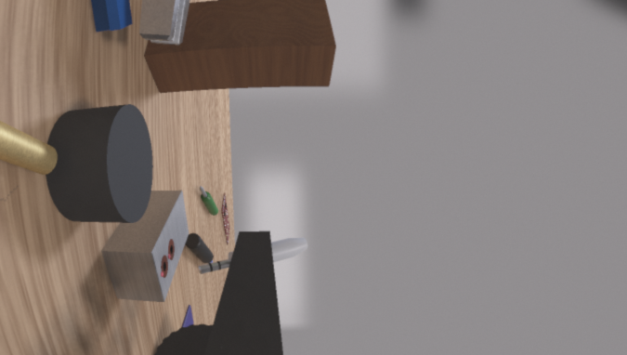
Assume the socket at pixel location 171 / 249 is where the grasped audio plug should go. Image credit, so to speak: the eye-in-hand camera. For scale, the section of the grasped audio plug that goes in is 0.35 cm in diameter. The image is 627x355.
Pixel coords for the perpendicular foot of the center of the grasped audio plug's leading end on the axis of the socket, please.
[202, 250]
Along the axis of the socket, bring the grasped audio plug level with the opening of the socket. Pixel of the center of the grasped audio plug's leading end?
[166, 269]
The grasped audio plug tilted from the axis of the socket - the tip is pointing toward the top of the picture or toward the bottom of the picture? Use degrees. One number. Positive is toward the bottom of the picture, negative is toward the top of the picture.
13
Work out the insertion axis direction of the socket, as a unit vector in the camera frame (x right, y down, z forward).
[-1.00, 0.02, 0.05]
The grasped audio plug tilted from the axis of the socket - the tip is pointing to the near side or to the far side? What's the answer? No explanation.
near side
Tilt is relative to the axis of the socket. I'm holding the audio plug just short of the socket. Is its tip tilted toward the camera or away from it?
Toward the camera.
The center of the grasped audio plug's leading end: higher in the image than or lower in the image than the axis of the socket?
lower
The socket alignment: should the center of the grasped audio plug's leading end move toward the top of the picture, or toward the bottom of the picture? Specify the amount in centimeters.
up, 0.81 cm
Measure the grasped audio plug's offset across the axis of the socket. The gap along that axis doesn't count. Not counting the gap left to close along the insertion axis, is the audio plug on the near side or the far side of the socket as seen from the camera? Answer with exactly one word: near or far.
near
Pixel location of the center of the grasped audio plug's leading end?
[198, 270]
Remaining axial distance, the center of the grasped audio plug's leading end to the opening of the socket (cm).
1.33 cm
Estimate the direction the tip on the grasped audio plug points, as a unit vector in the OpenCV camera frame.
[-0.90, 0.14, -0.41]
